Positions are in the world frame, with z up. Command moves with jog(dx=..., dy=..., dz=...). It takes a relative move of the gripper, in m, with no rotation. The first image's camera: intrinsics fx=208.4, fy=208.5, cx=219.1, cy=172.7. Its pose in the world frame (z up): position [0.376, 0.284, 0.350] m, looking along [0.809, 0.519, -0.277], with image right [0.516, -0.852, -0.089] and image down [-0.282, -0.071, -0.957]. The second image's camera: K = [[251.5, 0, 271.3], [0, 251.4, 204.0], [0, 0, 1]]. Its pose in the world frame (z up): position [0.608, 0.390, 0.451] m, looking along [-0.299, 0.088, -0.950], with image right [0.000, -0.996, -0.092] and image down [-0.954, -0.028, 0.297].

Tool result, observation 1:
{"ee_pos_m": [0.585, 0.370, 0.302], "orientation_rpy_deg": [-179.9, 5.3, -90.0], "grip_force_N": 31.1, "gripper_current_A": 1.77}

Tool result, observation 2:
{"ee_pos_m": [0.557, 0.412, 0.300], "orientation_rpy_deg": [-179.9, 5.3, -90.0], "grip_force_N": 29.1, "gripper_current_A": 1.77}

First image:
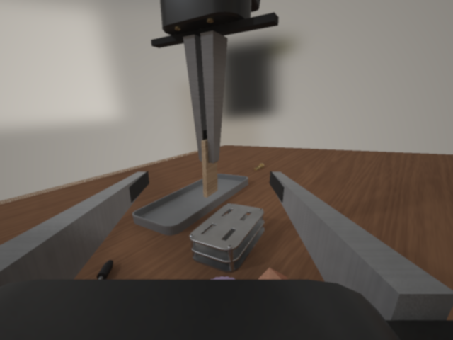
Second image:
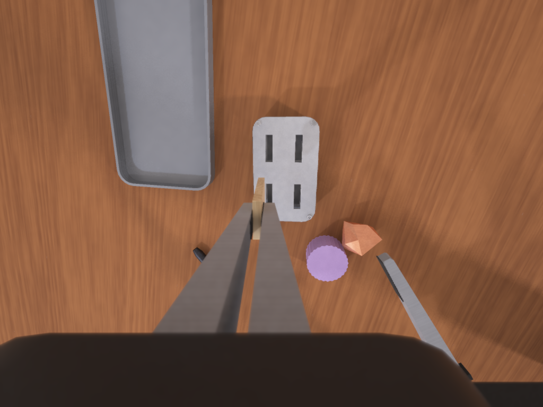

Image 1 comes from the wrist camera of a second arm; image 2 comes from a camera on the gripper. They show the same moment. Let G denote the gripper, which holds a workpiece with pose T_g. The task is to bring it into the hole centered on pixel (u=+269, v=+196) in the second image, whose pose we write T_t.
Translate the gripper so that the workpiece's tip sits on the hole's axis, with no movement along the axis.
jog(dx=-0.014, dy=-0.002, dz=0.000)
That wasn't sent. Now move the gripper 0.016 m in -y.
jog(dx=0.000, dy=-0.016, dz=0.000)
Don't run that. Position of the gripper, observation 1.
[0.585, 0.370, 0.302]
